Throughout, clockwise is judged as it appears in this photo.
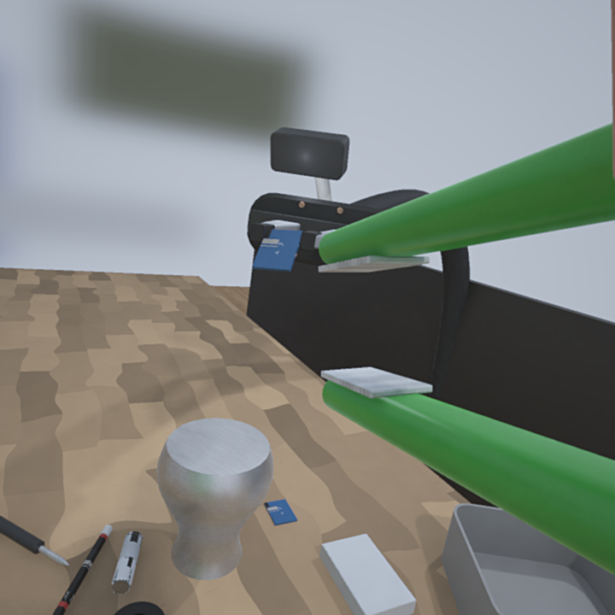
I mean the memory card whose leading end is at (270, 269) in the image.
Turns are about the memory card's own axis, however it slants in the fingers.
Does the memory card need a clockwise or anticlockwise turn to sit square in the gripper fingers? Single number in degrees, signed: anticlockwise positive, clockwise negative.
-9
